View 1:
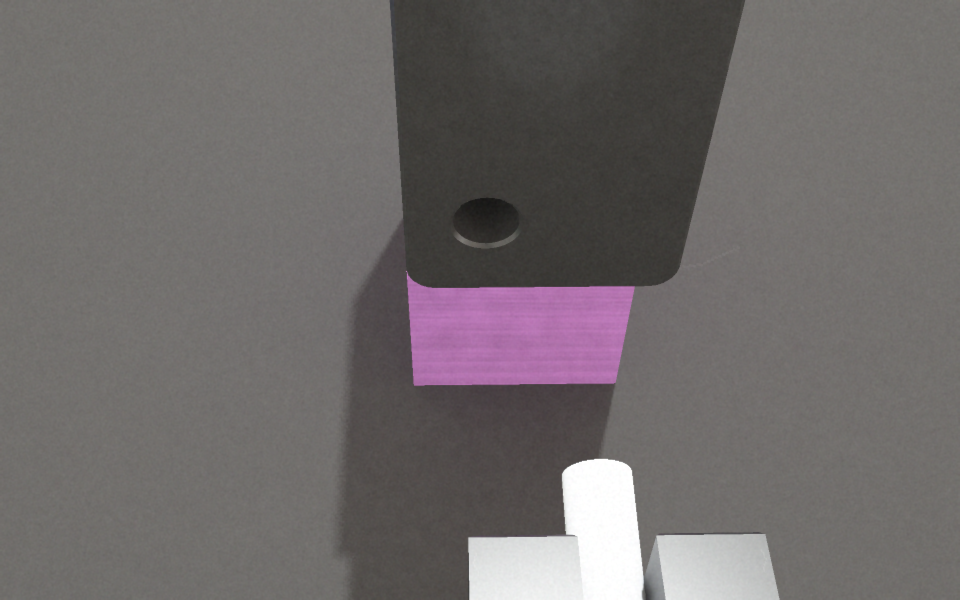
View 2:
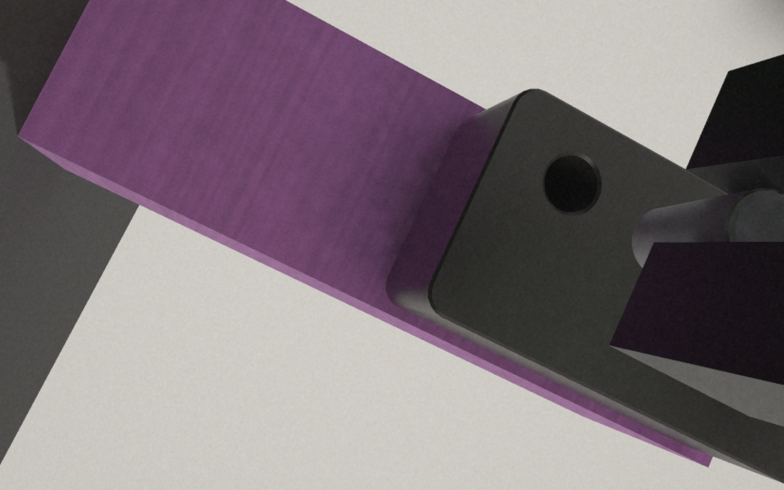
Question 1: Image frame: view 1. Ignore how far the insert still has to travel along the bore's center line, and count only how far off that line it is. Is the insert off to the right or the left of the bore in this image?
The right

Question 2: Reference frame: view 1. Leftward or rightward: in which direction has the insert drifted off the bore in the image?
Rightward

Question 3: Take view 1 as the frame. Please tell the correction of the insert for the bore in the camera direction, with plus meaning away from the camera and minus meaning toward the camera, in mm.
-2.1 mm

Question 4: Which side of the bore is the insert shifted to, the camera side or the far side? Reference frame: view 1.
The far side, 2.1 mm.

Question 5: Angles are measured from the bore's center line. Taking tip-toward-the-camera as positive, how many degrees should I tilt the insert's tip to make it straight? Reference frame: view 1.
-5 degrees
